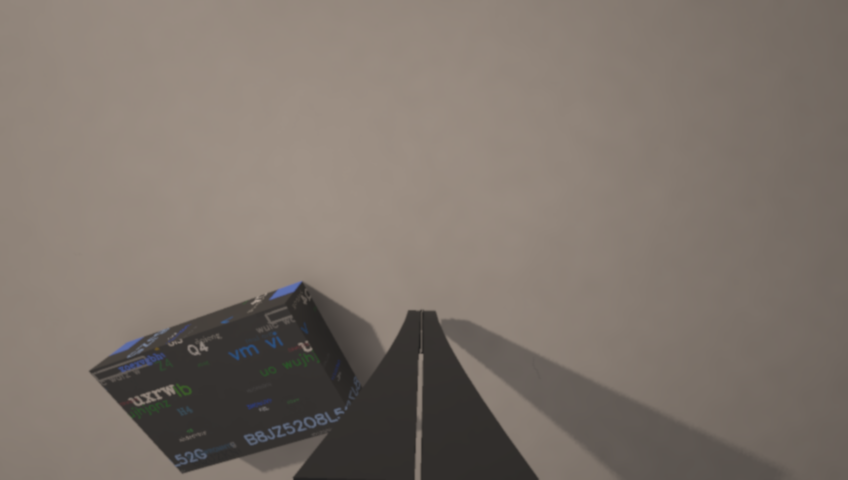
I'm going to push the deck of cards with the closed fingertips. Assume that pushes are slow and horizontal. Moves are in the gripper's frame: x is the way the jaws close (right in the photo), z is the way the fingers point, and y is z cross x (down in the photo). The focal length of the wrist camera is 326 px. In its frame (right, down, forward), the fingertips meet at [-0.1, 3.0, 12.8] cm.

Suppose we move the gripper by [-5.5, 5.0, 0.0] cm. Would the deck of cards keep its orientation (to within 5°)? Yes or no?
No

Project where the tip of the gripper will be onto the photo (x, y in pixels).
[297, 408]

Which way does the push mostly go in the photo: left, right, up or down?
left

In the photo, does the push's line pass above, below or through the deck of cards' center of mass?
Below it
